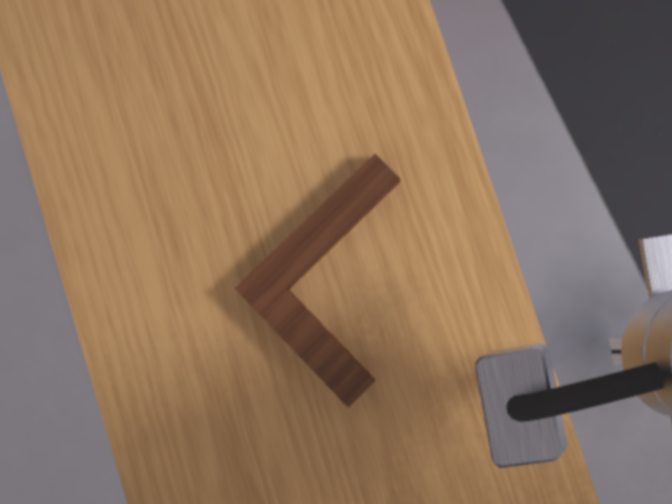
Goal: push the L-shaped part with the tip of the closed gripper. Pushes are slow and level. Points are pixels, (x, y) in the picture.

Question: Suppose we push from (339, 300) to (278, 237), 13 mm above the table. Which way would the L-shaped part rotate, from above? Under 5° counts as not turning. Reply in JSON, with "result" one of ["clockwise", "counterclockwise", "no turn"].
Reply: {"result": "no turn"}
